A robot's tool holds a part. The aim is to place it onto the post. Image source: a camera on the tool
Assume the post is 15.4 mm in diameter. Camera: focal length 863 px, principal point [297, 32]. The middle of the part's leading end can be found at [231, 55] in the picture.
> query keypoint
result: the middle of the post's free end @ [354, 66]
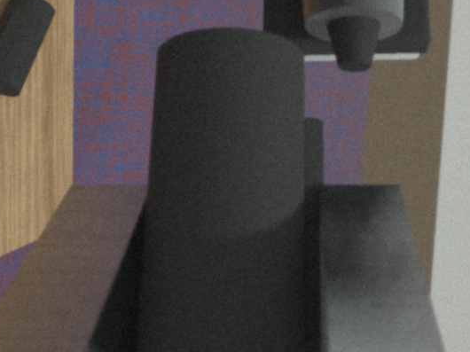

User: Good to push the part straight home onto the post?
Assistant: Not yet. Move the part 16.6 mm to the right and 8.5 mm further from the camera. Then slide it straight on.
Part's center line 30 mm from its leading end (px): [222, 295]
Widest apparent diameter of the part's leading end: 147 px
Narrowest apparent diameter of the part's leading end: 55 px
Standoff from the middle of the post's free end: 1.5 mm
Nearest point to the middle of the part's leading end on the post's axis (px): [354, 76]
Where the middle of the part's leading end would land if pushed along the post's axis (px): [231, 45]
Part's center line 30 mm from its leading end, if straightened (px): [223, 296]
